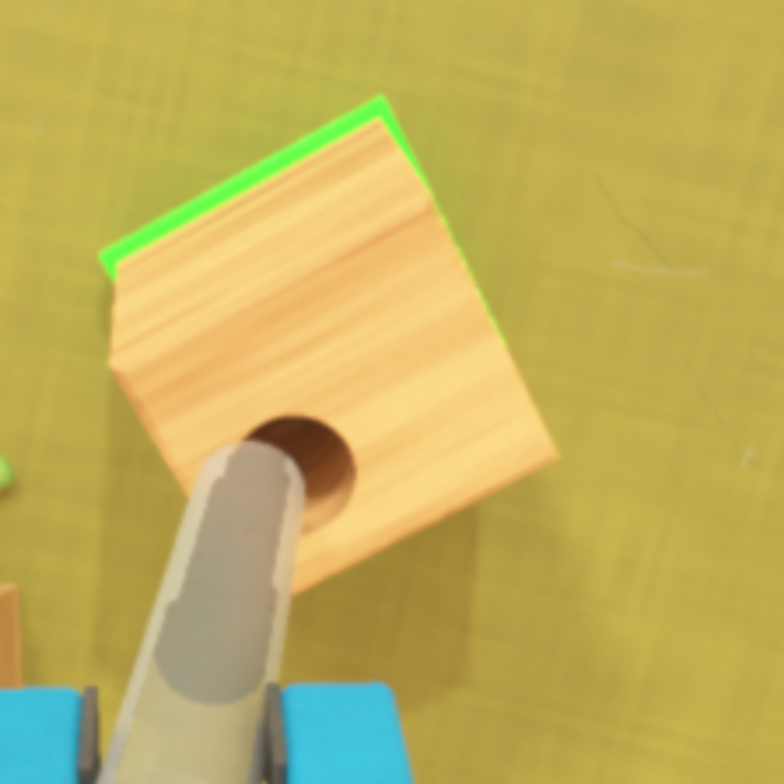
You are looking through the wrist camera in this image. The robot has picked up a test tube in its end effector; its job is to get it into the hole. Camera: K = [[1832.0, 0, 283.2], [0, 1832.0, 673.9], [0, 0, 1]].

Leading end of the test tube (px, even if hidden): (250, 493)
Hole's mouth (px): (292, 476)
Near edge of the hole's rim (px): (283, 415)
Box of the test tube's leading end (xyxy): [200, 445, 299, 540]
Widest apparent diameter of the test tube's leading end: 100 px
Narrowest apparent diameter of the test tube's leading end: 94 px
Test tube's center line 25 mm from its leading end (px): (237, 547)
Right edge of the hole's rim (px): (356, 465)
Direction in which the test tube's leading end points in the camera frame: [0.06, -0.41, 0.91]
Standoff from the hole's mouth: 7.4 mm
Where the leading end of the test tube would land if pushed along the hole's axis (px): (248, 477)
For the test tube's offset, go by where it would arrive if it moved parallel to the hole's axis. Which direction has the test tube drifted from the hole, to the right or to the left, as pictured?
It has drifted to the left.
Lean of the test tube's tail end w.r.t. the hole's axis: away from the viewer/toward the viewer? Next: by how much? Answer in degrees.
2.9 degrees toward
